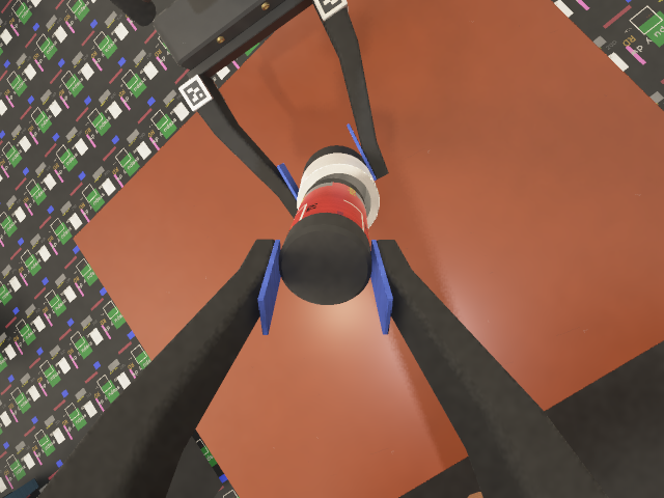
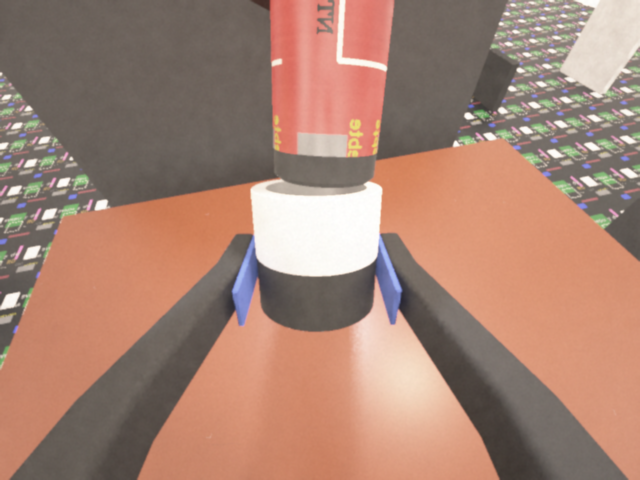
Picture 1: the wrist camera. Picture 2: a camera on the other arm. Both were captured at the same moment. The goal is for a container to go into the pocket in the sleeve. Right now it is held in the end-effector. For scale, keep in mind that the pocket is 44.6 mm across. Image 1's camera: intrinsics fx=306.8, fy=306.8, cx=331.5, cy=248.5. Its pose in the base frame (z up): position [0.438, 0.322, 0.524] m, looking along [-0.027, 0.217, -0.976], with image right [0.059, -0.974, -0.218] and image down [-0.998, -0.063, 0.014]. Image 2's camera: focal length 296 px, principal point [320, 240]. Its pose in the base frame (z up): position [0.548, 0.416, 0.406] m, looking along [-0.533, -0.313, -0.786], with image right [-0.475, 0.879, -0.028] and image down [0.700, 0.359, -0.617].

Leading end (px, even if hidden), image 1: [333, 208]
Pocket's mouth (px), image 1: [338, 205]
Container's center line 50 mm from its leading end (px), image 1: [328, 241]
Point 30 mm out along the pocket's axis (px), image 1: [340, 224]
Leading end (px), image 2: [324, 177]
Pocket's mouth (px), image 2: [316, 186]
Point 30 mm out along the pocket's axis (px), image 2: [315, 112]
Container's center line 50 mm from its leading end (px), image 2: [330, 40]
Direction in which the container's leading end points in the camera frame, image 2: [-0.04, 0.91, 0.41]
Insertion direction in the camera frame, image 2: [0.00, 0.94, 0.34]
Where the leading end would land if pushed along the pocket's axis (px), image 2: [324, 186]
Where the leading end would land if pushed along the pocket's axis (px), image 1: [333, 206]
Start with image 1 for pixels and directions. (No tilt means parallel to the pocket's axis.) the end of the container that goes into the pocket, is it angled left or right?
right
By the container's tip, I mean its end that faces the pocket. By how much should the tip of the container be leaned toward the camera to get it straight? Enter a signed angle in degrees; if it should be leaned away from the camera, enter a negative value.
3°
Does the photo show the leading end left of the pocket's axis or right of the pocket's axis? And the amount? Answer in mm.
Left, 3.5 mm
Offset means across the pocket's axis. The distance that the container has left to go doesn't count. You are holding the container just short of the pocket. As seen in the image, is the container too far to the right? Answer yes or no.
No
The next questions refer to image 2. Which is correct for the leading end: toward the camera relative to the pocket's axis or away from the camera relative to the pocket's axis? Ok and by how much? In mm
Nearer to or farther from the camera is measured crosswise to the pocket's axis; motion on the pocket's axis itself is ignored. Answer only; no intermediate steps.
Toward, 1.1 mm
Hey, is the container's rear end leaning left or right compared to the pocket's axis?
Right
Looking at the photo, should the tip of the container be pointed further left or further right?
It should be pointed further right.
